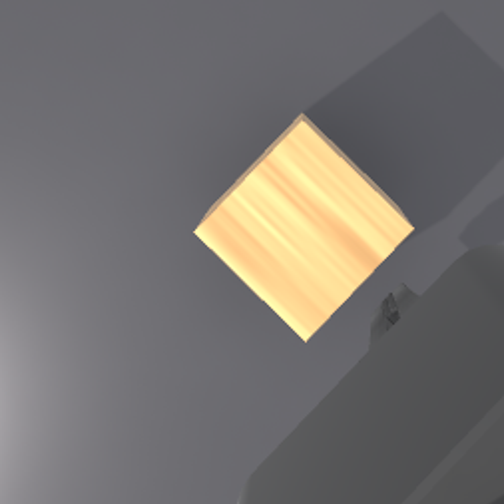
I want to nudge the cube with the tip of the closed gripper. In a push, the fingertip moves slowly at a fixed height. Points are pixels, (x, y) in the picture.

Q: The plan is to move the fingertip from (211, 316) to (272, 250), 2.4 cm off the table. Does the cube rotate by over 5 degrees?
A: No.
